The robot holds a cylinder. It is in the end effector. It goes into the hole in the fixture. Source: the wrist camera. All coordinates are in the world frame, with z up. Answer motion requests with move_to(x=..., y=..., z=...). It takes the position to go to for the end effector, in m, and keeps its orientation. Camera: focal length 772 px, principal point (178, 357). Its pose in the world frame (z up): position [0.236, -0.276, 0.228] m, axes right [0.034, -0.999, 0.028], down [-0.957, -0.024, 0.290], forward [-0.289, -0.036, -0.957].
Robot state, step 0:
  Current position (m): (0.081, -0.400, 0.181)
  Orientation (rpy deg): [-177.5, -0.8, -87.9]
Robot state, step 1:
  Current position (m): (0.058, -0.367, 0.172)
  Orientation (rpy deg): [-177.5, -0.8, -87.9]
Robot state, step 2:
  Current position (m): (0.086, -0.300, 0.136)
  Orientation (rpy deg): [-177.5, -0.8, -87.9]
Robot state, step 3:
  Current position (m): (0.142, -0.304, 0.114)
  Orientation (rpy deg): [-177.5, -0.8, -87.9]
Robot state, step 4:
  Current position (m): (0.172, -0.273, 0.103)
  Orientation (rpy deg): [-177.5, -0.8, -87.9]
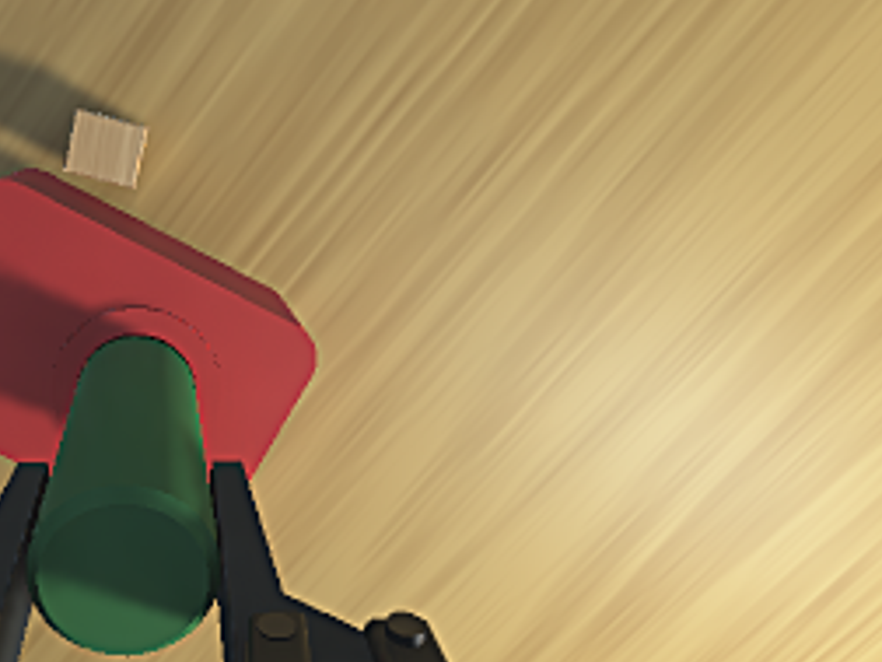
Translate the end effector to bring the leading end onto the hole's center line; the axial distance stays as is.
move_to(x=0.172, y=-0.273, z=0.103)
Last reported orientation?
[-177.5, -0.8, -87.9]
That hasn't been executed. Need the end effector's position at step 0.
(0.081, -0.400, 0.181)
